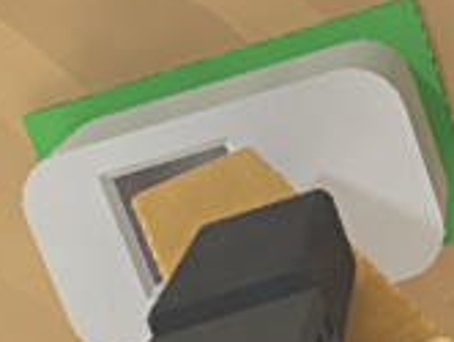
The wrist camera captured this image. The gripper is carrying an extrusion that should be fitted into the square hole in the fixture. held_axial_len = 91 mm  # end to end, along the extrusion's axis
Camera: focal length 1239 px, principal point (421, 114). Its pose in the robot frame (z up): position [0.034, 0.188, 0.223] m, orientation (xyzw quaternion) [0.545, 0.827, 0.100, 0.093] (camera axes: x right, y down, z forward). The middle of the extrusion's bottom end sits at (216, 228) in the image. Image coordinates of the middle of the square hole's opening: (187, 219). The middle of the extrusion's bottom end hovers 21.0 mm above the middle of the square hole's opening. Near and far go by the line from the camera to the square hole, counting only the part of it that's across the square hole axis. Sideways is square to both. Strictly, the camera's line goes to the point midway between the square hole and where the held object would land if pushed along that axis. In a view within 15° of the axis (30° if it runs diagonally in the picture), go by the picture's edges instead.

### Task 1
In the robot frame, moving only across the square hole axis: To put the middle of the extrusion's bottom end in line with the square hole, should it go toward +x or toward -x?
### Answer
+x
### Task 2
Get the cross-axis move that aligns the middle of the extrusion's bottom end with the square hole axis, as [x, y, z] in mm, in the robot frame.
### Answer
[9.8, -6.3, 0.0]
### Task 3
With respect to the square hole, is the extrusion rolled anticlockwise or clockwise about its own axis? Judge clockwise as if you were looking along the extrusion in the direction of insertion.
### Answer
anticlockwise
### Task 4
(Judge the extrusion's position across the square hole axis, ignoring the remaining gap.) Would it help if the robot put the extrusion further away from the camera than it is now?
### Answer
Yes
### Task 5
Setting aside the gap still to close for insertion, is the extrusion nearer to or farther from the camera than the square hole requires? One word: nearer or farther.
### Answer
nearer
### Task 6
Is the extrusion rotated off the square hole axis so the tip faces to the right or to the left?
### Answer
left
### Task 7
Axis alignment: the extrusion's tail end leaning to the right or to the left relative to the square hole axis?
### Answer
right
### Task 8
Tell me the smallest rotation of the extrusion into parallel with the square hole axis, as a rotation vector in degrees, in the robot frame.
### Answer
[17, 14, 0]
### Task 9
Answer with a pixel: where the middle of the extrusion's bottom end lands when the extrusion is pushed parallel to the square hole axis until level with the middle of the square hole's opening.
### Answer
(242, 184)
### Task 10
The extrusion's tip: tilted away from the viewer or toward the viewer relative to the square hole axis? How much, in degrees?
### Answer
away, 16.6°
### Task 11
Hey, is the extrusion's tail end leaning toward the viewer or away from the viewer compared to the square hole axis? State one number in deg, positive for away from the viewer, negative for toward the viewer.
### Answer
-16.6
